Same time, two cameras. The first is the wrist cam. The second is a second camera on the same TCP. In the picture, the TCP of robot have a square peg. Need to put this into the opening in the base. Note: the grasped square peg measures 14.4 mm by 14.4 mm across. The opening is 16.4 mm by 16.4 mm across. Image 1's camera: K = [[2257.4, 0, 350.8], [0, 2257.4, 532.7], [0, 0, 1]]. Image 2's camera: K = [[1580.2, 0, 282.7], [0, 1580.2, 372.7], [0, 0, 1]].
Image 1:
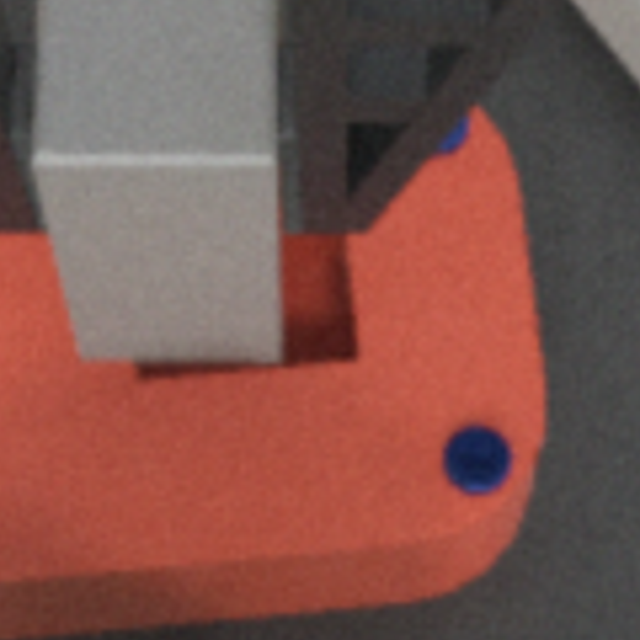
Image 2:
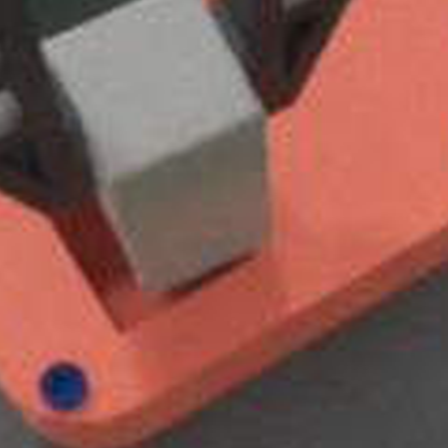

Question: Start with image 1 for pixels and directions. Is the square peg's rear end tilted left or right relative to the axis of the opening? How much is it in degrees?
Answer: right, 1°
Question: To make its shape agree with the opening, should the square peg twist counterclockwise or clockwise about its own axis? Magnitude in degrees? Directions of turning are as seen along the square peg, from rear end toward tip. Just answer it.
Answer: counterclockwise, 6°
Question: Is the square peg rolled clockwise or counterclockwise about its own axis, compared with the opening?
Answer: clockwise
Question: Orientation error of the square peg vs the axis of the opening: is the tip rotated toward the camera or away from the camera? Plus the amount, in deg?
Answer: away, 1°
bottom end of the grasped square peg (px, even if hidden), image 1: (182, 271)
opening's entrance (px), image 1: (239, 267)
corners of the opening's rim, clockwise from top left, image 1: (120, 177), (339, 157), (360, 360), (135, 381)
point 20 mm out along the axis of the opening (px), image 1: (223, 140)
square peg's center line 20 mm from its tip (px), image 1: (168, 148)
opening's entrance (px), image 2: (147, 232)
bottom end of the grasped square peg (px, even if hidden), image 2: (181, 211)
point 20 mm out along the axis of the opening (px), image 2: (133, 160)
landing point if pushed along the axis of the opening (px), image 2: (181, 212)
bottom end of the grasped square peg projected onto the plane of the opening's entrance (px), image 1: (183, 273)
